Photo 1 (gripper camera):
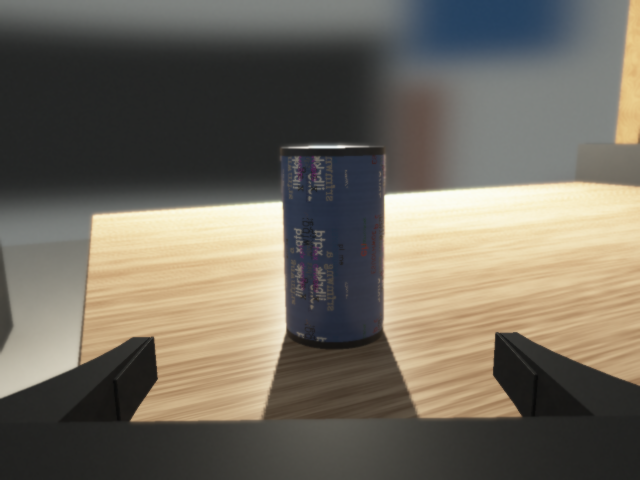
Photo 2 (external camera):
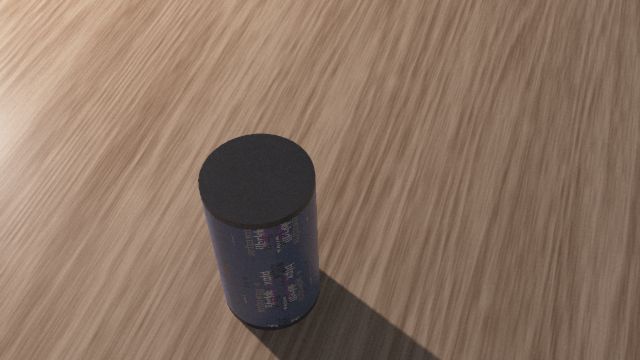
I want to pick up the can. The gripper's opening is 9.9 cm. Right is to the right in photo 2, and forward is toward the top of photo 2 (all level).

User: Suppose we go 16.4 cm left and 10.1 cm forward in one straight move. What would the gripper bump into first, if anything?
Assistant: The can
